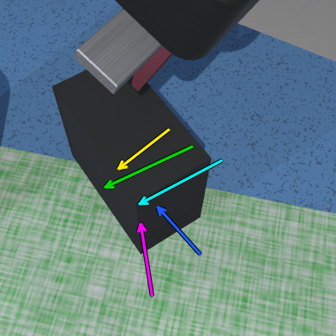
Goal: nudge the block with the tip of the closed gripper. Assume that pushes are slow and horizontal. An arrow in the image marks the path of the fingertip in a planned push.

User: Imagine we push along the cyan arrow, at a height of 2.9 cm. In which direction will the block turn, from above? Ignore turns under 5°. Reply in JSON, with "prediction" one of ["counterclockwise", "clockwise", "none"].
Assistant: {"prediction": "clockwise"}
